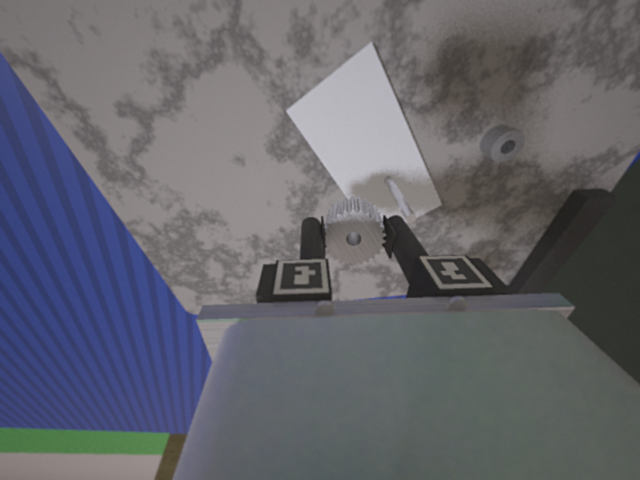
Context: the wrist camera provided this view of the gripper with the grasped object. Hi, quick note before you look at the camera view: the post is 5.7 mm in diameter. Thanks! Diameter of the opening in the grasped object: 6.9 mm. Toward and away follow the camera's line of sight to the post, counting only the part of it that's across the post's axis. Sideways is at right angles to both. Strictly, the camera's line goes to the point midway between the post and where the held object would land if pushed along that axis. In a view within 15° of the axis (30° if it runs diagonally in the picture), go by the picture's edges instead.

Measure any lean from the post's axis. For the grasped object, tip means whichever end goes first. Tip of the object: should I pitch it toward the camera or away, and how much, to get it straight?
Toward, 13°
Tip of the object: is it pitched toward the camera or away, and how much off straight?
Away, 13°
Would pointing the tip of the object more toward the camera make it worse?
No
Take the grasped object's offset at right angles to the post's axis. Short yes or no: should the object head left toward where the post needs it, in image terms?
No
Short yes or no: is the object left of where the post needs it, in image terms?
Yes
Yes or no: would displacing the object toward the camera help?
No
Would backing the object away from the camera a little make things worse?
No
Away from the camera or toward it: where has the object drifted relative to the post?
Toward it
